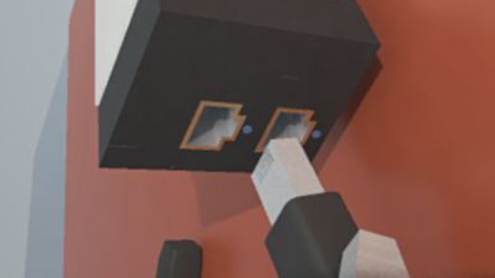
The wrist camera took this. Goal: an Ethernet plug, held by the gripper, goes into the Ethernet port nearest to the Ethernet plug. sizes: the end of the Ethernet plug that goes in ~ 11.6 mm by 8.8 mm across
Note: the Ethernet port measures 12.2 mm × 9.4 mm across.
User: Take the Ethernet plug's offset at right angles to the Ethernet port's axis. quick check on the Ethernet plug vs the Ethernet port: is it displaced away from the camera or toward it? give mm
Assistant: toward the camera, 2.5 mm
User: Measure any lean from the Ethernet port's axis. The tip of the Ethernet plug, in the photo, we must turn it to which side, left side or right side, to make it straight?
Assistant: right
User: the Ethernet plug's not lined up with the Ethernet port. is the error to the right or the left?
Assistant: to the left
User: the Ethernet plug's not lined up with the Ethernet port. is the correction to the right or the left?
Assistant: to the right
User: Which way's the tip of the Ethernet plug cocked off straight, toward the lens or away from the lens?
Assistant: Toward
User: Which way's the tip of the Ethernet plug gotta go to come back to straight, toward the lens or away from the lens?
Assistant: Away
